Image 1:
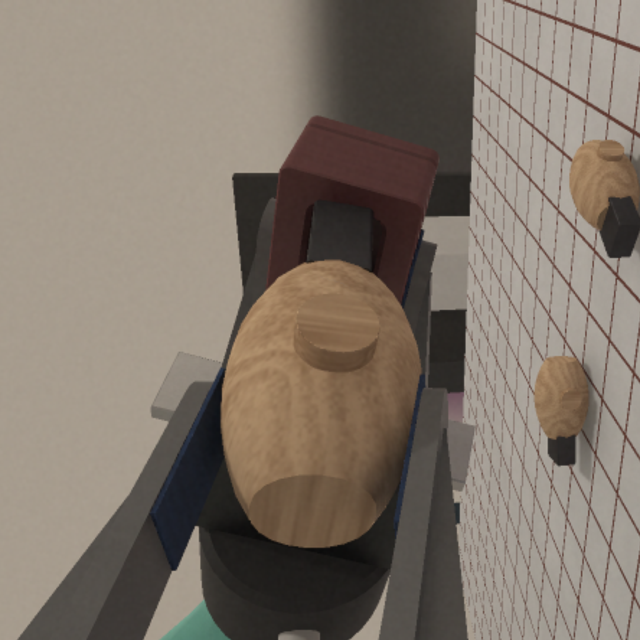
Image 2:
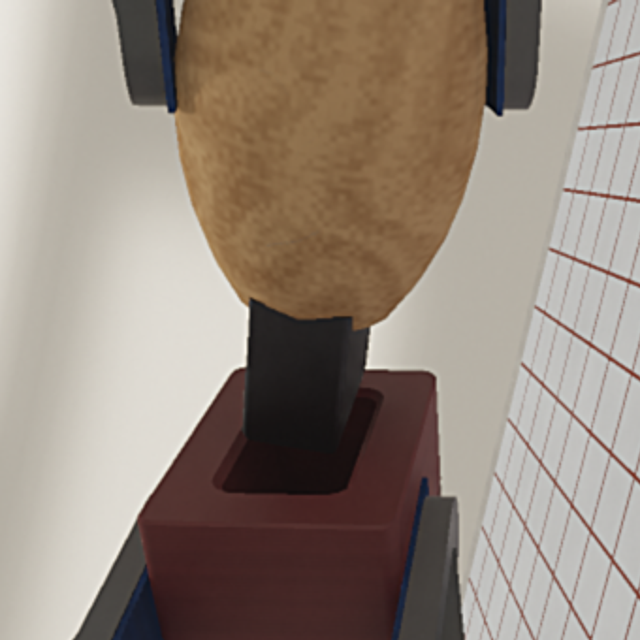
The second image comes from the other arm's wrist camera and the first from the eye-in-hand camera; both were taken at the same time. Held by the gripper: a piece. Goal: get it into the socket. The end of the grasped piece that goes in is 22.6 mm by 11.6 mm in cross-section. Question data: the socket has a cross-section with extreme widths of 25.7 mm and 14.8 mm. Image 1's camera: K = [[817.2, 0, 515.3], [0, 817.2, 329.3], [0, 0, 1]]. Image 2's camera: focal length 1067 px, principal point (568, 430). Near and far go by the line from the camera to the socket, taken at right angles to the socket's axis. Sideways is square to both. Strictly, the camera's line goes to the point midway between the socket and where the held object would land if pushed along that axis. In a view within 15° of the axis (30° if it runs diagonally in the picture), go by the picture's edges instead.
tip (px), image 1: (338, 245)
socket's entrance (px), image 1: (339, 263)
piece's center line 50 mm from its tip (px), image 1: (320, 439)
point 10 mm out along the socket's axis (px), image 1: (327, 291)
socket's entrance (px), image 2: (304, 435)
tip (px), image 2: (308, 402)
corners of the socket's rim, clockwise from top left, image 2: (271, 388), (379, 391), (342, 491), (215, 488)
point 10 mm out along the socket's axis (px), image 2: (295, 364)
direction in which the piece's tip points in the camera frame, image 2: [-0.20, 0.83, 0.52]
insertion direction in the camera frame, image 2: [-0.02, 0.87, 0.48]
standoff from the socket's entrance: 1.6 mm
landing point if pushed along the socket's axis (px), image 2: (309, 413)
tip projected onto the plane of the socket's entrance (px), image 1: (339, 240)
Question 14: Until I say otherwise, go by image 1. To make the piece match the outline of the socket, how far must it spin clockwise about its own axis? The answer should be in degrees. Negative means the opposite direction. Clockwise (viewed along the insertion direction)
0
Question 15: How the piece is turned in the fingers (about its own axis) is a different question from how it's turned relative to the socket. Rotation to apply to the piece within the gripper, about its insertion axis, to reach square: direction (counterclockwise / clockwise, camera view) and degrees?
counterclockwise, 15°
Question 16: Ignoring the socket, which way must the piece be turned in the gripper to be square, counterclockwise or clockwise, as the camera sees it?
It must be turned counterclockwise in the gripper.
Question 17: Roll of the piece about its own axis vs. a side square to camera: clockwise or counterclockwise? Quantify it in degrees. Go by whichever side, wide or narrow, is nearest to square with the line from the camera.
clockwise, 3°
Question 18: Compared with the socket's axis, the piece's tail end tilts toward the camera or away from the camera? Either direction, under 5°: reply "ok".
ok
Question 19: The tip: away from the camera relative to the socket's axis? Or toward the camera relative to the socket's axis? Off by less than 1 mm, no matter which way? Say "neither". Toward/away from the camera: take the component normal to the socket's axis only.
toward
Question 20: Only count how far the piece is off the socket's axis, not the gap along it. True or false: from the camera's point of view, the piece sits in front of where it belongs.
True
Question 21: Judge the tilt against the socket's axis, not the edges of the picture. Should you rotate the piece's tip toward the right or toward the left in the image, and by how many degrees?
Toward the right, 11°
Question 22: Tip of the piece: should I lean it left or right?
Right.
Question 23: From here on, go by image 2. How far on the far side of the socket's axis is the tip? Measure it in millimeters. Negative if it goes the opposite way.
5.8
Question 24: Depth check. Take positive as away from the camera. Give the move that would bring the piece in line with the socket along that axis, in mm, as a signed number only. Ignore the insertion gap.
-5.8
